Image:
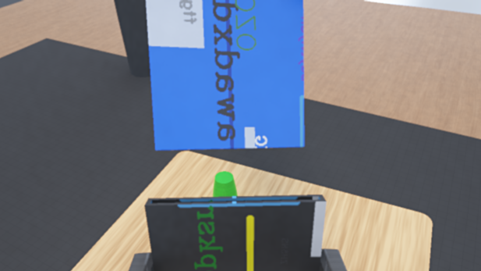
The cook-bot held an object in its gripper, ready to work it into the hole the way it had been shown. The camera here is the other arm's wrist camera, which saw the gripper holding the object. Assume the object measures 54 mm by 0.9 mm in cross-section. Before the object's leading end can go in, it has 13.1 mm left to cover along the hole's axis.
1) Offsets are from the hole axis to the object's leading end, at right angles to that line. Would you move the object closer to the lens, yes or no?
Yes

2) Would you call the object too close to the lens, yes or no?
No

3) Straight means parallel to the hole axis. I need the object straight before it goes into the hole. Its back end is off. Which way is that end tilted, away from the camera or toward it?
Away from the camera.

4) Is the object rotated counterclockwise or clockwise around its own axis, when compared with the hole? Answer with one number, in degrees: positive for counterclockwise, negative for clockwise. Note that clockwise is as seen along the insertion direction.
+13

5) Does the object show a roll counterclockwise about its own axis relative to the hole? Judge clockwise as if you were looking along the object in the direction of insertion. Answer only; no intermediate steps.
yes

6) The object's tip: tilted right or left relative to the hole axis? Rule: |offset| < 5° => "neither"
neither

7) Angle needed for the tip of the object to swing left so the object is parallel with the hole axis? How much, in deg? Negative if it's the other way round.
+1

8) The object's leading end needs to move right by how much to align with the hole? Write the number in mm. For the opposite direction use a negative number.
0

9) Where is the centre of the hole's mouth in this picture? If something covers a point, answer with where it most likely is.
[235, 199]

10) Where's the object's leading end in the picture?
[233, 148]

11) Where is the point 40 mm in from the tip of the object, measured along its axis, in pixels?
[229, 28]

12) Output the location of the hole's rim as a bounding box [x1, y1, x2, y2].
[149, 196, 320, 203]

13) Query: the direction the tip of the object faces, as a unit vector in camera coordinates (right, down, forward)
[0.03, 0.99, 0.13]

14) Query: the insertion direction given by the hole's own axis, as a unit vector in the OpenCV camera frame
[0.02, 0.90, 0.43]

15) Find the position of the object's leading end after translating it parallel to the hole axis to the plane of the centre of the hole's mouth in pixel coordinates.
[234, 183]

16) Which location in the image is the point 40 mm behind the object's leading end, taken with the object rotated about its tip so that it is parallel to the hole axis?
[230, 19]
